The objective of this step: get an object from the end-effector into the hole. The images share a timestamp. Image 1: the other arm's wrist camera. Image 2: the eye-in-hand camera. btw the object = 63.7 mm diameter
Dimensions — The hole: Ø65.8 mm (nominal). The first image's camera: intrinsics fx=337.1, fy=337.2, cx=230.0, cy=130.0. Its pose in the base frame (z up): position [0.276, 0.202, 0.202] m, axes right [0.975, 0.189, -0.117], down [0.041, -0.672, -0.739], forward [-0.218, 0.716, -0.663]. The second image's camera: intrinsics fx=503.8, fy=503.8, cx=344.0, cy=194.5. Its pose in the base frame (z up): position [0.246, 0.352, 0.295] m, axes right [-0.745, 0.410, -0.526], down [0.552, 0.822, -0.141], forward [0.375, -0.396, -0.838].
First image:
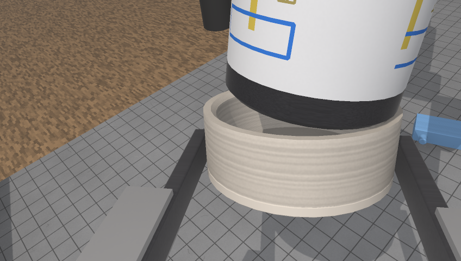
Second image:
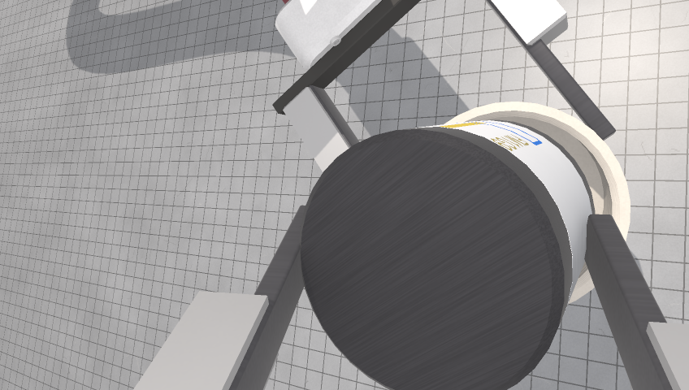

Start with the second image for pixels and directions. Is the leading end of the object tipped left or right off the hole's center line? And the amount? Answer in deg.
right, 11°
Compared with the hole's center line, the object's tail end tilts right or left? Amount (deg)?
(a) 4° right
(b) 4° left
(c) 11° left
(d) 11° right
c
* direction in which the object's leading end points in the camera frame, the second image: [0.51, -0.16, 0.85]
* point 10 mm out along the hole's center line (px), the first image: x=298, y=78
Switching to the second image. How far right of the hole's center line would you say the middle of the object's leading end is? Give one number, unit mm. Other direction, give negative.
-5
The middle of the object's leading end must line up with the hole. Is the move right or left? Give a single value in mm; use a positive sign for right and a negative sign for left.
5
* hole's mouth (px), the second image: x=507, y=211
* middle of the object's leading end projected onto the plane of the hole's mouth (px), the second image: x=493, y=210
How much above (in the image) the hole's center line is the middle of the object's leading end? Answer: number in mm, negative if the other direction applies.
0
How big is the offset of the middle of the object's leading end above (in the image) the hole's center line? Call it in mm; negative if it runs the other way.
0
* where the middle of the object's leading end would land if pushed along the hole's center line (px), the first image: x=307, y=106
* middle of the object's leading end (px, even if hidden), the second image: x=491, y=213
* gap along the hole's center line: 6 mm
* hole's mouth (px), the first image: x=297, y=103
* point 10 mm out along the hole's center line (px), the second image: x=506, y=218
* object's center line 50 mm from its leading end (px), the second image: x=440, y=250
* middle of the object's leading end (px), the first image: x=307, y=91
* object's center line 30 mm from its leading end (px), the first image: x=324, y=10
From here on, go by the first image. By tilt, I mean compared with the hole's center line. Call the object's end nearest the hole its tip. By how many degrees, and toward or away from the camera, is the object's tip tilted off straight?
7 degrees, away from the camera.
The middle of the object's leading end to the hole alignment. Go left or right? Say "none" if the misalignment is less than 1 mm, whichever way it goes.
left
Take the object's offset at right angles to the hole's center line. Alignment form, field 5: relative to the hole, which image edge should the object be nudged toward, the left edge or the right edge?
Left edge
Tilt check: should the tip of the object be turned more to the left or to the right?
right
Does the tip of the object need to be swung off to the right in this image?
Yes.
